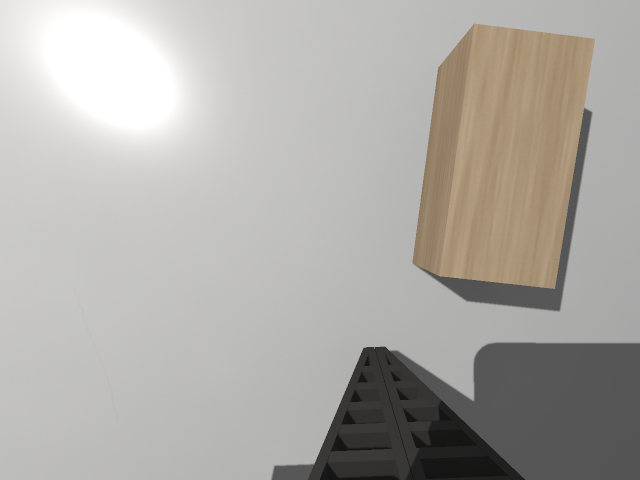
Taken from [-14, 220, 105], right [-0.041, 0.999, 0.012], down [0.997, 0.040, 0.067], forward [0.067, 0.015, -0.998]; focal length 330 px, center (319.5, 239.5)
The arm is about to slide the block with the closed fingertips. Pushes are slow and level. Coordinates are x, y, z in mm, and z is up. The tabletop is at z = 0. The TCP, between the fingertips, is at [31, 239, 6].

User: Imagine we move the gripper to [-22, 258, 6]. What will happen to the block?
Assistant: It slides, and turns clockwise by about 10° (seen from above).

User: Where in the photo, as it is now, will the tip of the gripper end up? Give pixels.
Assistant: [446, 194]

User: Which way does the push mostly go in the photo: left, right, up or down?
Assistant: up

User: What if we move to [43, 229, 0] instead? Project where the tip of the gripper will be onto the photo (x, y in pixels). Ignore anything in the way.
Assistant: [336, 391]

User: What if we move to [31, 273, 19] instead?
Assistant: [505, 389]
